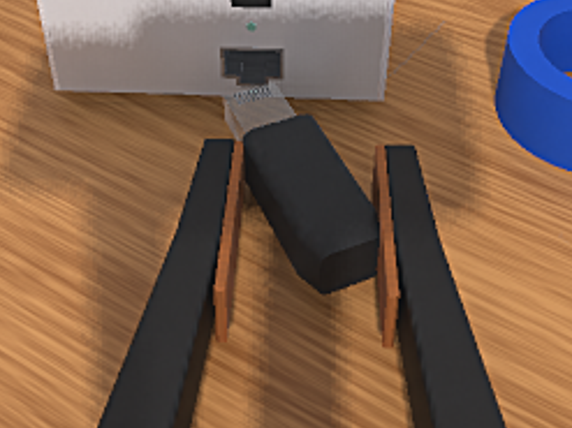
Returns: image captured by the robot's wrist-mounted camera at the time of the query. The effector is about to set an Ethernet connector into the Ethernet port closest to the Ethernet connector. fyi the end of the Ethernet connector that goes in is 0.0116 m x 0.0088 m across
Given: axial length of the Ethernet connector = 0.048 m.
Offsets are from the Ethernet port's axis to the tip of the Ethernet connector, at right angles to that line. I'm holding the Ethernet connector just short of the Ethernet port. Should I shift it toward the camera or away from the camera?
I should shift it toward the camera.
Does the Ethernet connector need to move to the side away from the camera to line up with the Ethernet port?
No
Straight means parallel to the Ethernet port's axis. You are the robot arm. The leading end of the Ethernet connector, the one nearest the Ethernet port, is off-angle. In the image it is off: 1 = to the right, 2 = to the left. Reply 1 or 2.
2
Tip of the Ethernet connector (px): [249, 100]
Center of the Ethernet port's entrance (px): [252, 63]
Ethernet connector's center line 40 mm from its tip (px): [330, 233]
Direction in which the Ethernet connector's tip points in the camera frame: [-0.41, -0.62, 0.67]
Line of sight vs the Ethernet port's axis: 39 degrees
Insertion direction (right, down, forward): [0.03, -0.66, 0.75]
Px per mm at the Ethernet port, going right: 4.6
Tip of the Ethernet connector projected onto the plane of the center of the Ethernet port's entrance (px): [251, 79]
